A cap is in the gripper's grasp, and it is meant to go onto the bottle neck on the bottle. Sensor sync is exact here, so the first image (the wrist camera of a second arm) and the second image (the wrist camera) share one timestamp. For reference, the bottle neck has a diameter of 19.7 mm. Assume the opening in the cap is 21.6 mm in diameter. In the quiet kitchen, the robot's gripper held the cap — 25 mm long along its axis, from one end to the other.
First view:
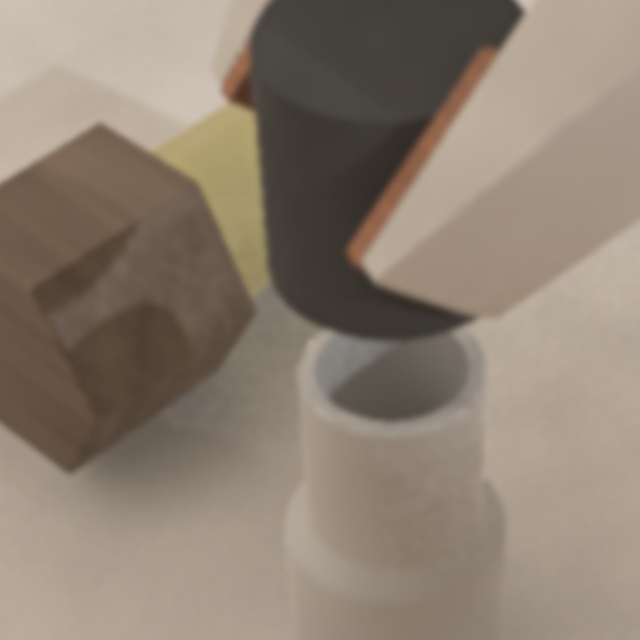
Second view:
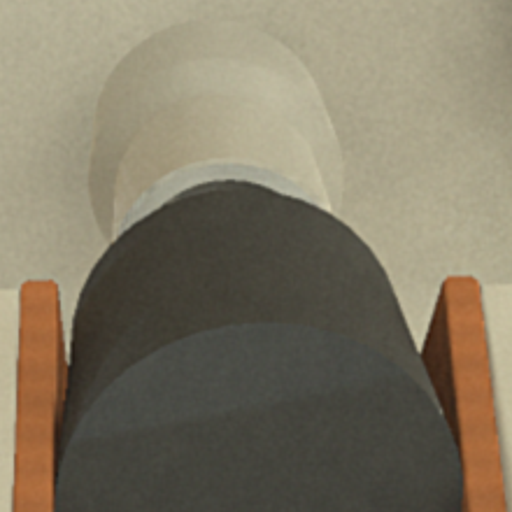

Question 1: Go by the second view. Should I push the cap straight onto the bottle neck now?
Yes. It's lined up and straight, so guide it straight on.
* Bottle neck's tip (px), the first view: [392, 367]
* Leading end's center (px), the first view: [394, 257]
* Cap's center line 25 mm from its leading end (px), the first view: [389, 37]
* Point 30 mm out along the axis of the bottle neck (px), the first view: [387, 127]
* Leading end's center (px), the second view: [237, 344]
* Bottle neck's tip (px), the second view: [228, 270]
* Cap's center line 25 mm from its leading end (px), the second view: [260, 509]
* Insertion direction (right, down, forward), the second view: [-0.06, -0.37, 0.93]
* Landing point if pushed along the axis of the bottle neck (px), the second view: [228, 275]
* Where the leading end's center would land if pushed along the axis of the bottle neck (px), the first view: [395, 366]
